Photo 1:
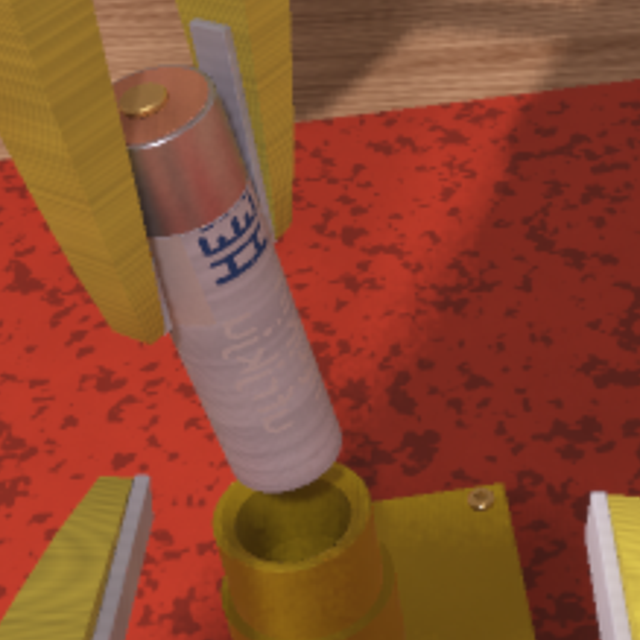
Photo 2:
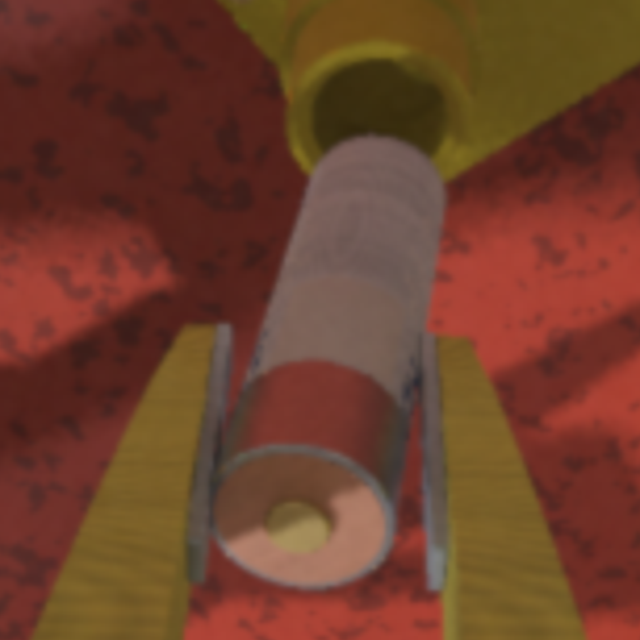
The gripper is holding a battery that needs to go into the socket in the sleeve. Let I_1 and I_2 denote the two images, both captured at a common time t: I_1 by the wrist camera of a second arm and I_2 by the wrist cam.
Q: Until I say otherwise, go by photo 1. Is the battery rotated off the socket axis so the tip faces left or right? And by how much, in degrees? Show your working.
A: Tip at (286, 450)
50 mm back along its center line: (184, 199)
If it were straight, that would be at (225, 181)
The difference has a component of 44.4 px left
At about 7.52 px/mm, that's 44.4 / 7.52 = 5.9 mm
Its tail end leans asin(5.9 / 50) = 7° that way, so its tip points right
=> right, 7 degrees

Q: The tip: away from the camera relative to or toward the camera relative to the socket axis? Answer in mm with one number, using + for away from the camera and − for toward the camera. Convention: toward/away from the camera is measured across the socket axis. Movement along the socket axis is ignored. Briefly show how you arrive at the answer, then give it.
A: Photo 1: tip at (286, 450), socket at (291, 510)
Photo 2: tip at (377, 196), socket at (379, 127)
Let g be the gap along the axis, d the offset away from photo 1's camera, and s the offset to the right in photo 1
s ≈ 1.5 mm
In photo 1 it looks 9.5 mm out along the axis: 0.71 g + 0.7 d = 9.5
In photo 2 it looks 9.2 mm out along the axis: 0.49 g - 0.61 d + 0.62 s = 9.2
Solving: g = 14.9 mm, d = -1.6 mm
=> -1.6

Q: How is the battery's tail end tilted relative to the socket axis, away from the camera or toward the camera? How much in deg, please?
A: toward, 2 degrees

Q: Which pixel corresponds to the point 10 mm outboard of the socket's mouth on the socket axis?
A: (281, 467)

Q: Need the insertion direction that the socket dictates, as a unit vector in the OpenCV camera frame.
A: [0.09, 0.71, 0.70]

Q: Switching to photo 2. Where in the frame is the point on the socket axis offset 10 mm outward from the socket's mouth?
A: (379, 163)

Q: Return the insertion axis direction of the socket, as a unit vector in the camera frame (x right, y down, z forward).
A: [0.00, -0.61, 0.79]

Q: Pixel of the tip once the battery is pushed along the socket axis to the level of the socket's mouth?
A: (378, 140)

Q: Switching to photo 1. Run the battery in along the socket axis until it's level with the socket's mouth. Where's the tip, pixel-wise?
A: (301, 515)

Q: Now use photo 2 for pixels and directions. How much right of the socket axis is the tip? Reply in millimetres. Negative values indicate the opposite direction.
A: -0.1
